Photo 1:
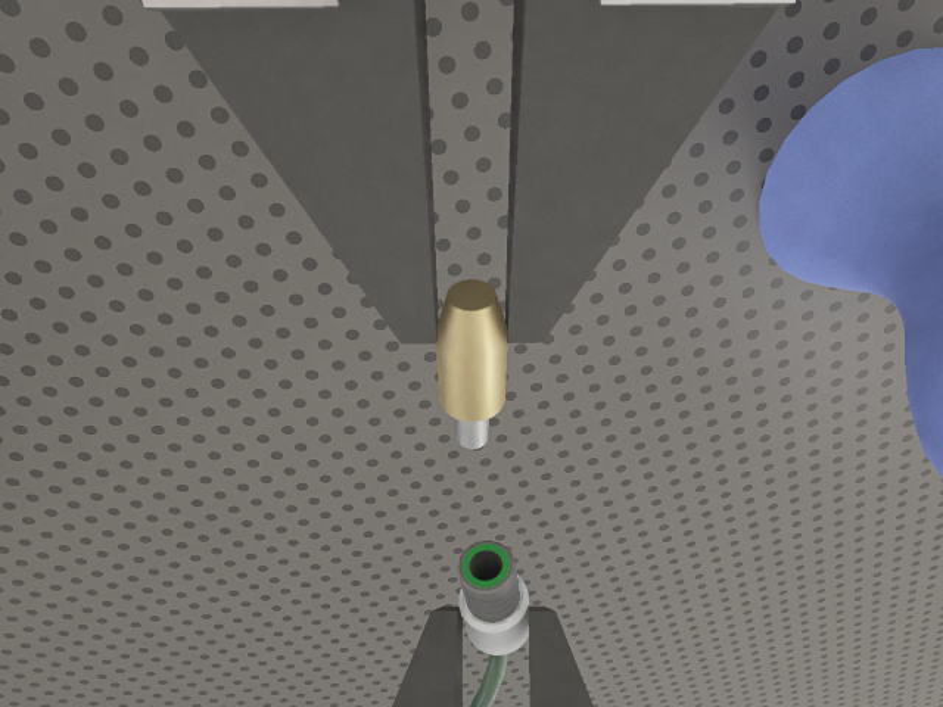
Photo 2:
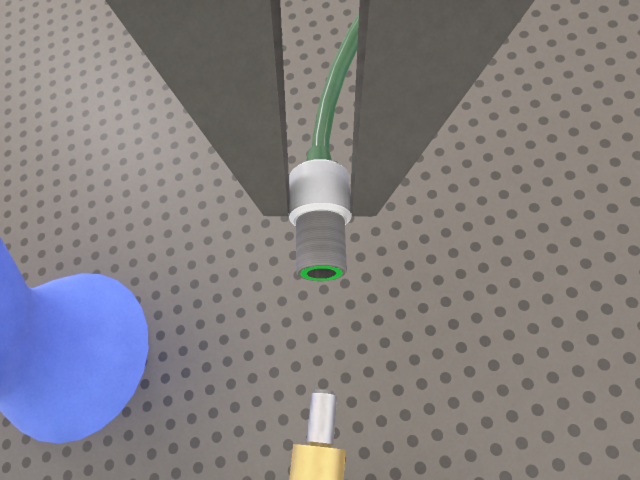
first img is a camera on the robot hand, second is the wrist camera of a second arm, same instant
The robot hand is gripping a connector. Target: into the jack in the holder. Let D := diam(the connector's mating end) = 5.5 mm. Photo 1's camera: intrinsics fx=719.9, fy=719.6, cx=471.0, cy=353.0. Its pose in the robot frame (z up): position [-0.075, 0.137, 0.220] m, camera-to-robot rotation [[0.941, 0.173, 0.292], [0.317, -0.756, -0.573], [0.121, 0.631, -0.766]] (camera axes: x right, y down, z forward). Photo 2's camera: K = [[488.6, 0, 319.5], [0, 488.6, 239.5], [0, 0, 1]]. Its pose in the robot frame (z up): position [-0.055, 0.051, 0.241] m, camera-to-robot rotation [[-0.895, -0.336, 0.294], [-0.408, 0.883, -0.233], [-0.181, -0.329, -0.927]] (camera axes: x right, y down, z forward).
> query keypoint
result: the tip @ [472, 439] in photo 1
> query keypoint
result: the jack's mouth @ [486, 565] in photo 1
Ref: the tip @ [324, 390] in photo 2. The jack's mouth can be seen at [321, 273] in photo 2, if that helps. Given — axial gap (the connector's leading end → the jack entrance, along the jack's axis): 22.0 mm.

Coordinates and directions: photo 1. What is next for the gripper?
Swing the connector's rear end 6.9° left, pivoting on its tip. Move the connector 2.3 mm left and 11.5 mm closer to the camera. Then slide it straight in.
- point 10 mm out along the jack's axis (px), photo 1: [479, 536]
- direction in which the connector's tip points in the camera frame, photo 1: [0.01, 0.71, 0.70]
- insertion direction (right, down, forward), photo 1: [0.13, 0.70, 0.70]
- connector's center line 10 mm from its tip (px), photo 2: [319, 441]
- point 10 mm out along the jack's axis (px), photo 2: [322, 320]
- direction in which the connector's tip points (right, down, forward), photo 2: [0.10, -0.91, 0.40]
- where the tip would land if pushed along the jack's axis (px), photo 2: [322, 291]
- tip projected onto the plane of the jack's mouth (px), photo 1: [486, 509]

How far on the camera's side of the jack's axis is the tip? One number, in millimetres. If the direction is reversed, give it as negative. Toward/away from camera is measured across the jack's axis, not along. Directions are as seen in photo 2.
-11.7
